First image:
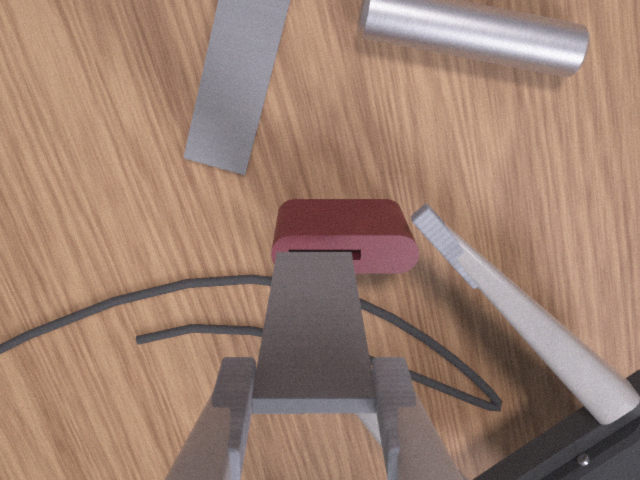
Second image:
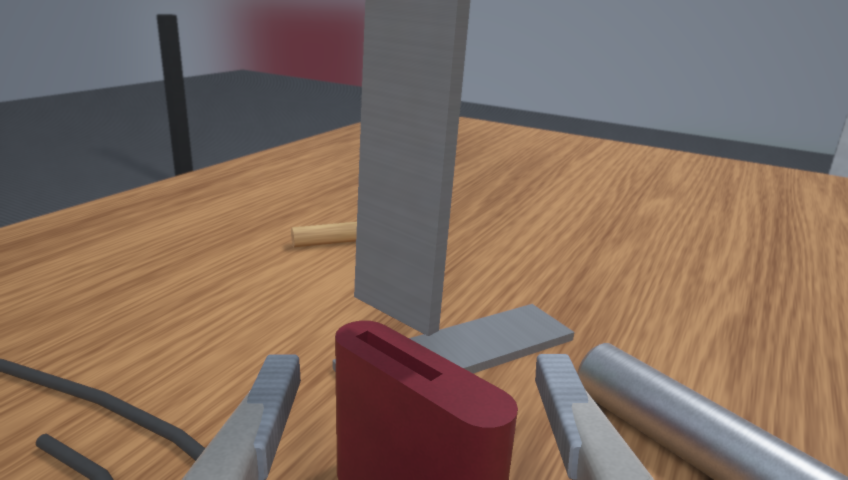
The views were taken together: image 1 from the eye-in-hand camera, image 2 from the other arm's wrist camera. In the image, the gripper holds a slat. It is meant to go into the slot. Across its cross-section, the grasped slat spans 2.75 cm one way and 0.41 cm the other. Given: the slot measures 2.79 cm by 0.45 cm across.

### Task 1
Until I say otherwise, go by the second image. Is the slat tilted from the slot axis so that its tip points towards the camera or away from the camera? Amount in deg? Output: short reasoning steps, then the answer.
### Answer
Tip at (394, 313)
50 mm back along its center line: (407, 123)
If it were straight, that would be at (400, 124)
The difference has a component of 1.6 px away from the camera
At about 0.95 px/mm, that's 1.6 / 0.95 = 1.7 mm
Its back end leans asin(1.7 / 50) = 2° that way, so its tip points towards the camera
=> 2° towards
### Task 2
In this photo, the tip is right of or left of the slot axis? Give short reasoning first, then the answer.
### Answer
Tip at (394, 313), slot at (397, 354)
Gap along the axis ≈ 9.3 mm
Pushed straight in, it lands at (393, 344)
Its miss has a component of 3.8 px left
Scale that way ≈ 3.78 px/mm
Offset = 3.8 / 3.78 = 1.0 mm
=> Left
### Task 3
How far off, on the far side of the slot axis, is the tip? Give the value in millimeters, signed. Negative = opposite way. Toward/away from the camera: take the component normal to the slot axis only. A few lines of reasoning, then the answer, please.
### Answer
The second image: tip at (394, 313), slot at (397, 354)
The first image: tip at (314, 257), slot at (324, 254)
Let g be the gap along the axis, d the offset away from the second image's camera, and s the offset to the right in the second image
s ≈ -1.0 mm
In the second image it looks 10.4 mm out along the axis: 0.83 g + 0.55 d = 10.4
In the first image it looks 0.7 mm out along the axis: 0.37 g - 0.7 d - 0.61 s = 0.7
Solving: g = 9.3 mm, d = 4.8 mm
=> 4.8
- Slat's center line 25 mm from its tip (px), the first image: (314, 282)
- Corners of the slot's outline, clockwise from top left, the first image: (288, 249), (361, 249), (360, 260), (288, 260)
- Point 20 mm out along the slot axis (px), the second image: (399, 286)
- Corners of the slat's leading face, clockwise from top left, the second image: (354, 297), (365, 293), (438, 331), (428, 336)
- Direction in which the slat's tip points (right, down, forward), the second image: [-0.07, 0.93, 0.36]
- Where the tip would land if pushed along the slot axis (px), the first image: (314, 248)
